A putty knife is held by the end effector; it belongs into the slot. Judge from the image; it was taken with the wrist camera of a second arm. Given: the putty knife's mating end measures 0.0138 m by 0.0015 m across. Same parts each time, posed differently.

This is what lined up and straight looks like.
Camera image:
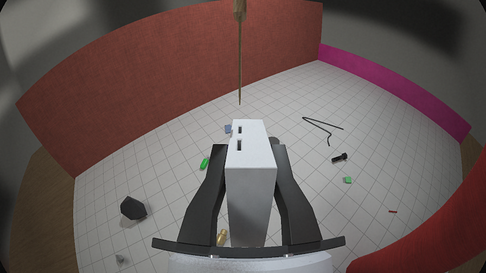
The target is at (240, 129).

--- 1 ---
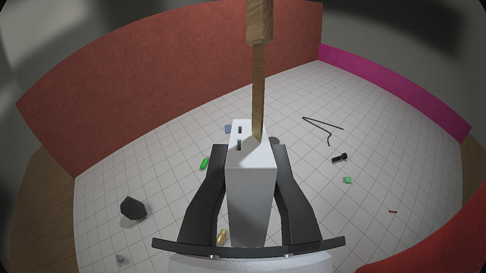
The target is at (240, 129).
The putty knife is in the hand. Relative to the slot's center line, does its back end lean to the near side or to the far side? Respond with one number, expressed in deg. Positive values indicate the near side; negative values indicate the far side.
0
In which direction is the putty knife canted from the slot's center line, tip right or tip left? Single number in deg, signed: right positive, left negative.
0
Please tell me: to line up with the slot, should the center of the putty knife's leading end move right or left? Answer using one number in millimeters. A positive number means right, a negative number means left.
-11.8
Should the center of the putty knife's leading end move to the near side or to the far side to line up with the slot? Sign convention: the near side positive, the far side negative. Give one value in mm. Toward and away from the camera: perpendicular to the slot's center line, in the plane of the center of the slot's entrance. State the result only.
-16.5
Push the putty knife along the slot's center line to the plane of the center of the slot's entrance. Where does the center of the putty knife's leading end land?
(256, 138)
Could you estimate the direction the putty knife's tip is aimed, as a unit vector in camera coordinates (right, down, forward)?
[0.00, 0.91, 0.41]
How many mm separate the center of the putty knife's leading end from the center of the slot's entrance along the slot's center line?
0.2 mm

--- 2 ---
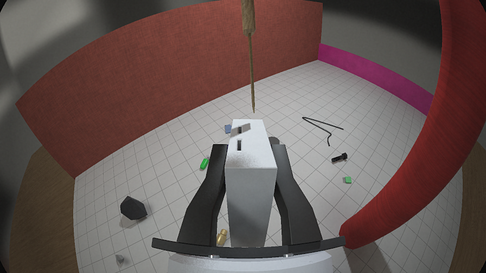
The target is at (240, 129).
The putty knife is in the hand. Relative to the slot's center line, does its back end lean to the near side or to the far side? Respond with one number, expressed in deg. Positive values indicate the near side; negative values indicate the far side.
-1
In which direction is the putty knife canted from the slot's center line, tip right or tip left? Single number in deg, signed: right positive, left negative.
4
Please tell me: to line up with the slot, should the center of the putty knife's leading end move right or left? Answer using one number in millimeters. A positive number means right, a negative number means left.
-10.3
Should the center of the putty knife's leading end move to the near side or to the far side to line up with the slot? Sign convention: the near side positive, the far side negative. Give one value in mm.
11.2
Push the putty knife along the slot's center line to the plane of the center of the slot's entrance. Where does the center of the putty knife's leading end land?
(253, 124)
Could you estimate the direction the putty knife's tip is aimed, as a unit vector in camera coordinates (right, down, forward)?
[0.06, 0.91, 0.40]
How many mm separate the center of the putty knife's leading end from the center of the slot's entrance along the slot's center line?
11.4 mm

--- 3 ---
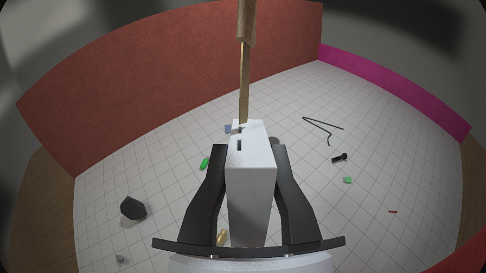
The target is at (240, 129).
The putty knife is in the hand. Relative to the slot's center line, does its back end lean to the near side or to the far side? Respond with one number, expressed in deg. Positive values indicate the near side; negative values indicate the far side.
-12
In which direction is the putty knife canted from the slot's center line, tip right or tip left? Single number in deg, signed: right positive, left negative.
-2
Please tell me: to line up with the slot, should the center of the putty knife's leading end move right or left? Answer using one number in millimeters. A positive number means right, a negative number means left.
-2.6
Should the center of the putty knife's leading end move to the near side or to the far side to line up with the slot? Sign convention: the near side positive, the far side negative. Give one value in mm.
0.1
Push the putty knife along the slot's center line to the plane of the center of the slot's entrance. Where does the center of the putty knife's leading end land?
(243, 129)
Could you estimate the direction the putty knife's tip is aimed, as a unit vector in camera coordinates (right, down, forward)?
[-0.03, 0.98, 0.22]
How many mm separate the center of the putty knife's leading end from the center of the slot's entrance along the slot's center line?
4.7 mm

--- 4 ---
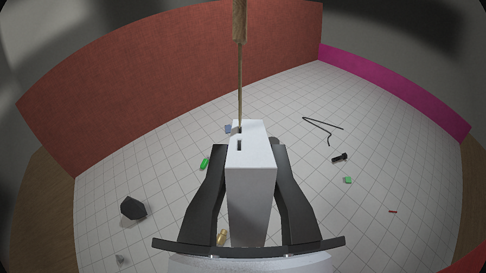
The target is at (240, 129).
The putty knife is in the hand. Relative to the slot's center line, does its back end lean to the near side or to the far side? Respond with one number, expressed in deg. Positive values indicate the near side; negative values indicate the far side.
1
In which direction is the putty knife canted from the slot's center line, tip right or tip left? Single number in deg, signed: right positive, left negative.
0
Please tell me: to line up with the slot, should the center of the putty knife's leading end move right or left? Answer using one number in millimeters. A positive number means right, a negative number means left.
-0.2
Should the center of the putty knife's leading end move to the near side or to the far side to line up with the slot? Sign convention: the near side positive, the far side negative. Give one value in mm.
2.5
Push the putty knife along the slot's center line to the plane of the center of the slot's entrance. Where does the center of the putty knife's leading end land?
(240, 128)
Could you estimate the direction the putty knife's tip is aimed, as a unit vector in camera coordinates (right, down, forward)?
[0.00, 0.90, 0.43]
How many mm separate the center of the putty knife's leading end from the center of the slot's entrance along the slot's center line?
2.4 mm

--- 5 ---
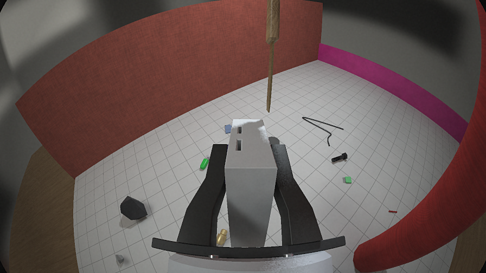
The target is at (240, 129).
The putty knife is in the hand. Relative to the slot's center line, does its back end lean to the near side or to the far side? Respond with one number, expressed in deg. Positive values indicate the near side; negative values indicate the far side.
-5
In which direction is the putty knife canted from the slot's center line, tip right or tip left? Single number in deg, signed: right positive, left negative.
-2
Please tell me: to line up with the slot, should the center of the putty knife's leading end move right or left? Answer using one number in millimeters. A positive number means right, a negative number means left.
-22.2
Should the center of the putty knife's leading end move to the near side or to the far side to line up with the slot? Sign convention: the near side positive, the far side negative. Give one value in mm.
24.5
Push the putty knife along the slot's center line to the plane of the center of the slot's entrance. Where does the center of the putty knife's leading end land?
(267, 119)
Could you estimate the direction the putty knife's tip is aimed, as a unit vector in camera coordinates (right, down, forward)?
[-0.04, 0.94, 0.34]
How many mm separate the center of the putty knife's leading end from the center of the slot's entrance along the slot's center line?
7.9 mm

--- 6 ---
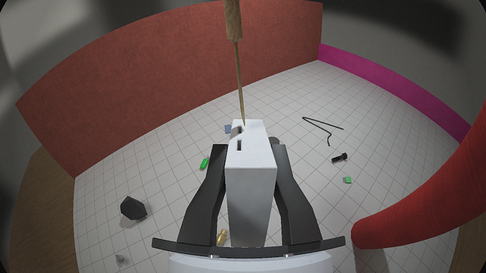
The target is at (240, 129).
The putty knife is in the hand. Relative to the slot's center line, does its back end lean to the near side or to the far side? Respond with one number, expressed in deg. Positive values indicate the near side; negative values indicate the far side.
11
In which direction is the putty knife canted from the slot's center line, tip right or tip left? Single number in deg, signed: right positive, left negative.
5
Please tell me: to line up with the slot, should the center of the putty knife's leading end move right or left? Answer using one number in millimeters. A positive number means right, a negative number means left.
-2.7
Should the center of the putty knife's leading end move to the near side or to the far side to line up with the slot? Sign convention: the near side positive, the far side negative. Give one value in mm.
4.4
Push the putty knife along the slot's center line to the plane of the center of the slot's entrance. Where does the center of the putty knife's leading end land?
(243, 127)
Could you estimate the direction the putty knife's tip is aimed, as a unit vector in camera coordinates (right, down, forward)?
[0.09, 0.81, 0.58]
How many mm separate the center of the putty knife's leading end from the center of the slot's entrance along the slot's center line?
4.5 mm

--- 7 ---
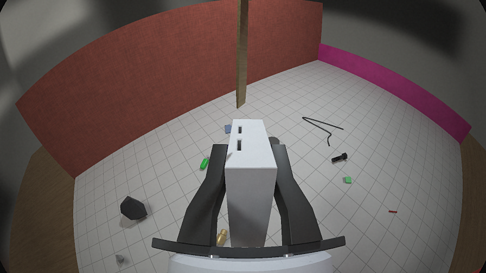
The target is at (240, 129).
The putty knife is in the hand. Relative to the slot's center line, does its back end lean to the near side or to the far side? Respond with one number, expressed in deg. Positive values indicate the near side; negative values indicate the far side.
0
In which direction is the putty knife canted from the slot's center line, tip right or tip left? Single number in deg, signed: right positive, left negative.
-1
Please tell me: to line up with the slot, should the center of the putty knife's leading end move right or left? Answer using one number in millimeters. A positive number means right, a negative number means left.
-0.8
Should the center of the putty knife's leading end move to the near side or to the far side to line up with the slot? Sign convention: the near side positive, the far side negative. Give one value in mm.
-31.0
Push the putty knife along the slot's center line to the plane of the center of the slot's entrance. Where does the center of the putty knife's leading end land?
(241, 148)
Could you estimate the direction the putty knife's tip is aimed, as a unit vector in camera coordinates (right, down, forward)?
[-0.02, 0.91, 0.41]
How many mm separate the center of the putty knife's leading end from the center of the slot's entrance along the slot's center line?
26.2 mm
